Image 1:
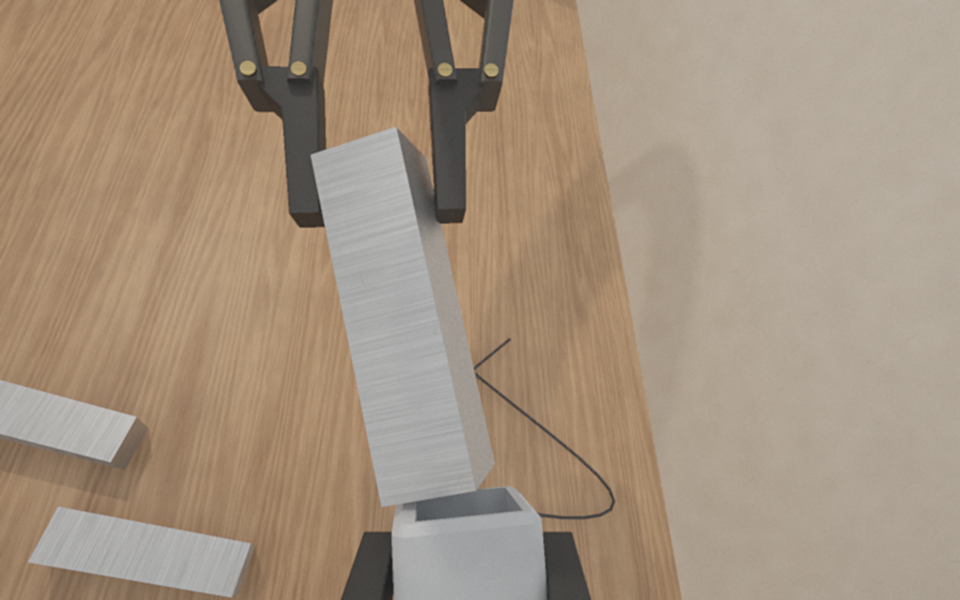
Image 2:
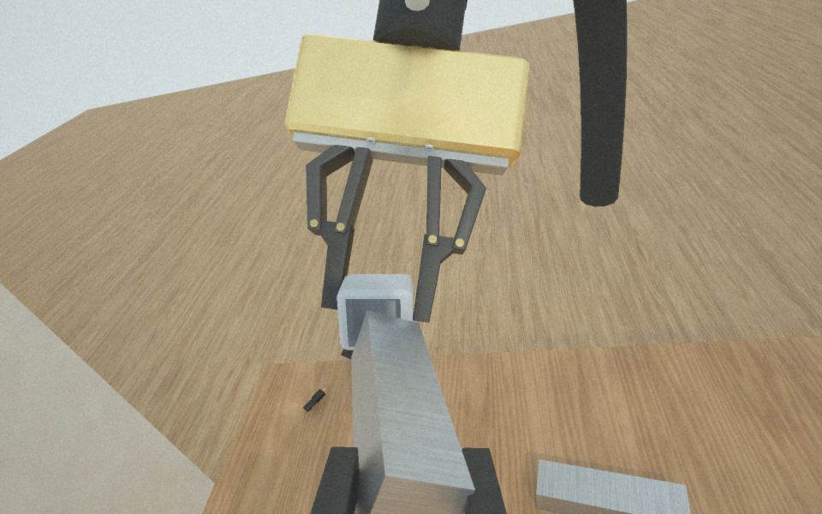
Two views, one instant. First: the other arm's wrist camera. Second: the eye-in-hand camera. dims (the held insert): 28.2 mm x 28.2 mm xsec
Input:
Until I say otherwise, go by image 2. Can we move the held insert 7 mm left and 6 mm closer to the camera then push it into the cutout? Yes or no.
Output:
No. Swing the held insert's back end 9° left and 2° farther from the camera, pivoting on its tip. Twist it 20° counterclockwise, as seen from its back end. Then make that move, and slide it straight in.

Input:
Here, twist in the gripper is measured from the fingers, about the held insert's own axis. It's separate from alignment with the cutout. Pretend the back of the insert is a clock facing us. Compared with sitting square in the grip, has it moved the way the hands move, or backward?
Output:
It has moved the way the hands move, 20°.

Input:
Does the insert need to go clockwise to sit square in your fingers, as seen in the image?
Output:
No

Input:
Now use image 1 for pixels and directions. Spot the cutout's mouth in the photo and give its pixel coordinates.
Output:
(464, 502)

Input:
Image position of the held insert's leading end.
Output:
(442, 483)

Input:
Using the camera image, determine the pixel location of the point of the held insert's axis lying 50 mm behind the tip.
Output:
(408, 324)

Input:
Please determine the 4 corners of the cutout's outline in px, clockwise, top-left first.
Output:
(415, 496), (505, 487), (523, 510), (415, 521)

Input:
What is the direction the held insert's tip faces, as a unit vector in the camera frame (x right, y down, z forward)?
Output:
[0.22, 0.97, -0.10]

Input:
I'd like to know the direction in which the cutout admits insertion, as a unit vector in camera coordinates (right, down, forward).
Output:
[0.07, 0.99, -0.13]

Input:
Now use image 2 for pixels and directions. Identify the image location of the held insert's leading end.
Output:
(384, 340)

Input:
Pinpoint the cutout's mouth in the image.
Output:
(373, 323)

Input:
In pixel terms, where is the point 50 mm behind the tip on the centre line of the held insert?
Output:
(395, 400)

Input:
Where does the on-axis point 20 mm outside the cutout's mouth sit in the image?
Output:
(369, 343)

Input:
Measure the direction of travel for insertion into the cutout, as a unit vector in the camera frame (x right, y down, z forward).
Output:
[0.02, -0.34, 0.94]

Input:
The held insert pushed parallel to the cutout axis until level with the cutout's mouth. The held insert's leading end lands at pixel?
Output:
(385, 335)

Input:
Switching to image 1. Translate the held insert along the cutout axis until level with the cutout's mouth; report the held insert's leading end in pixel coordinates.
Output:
(443, 498)
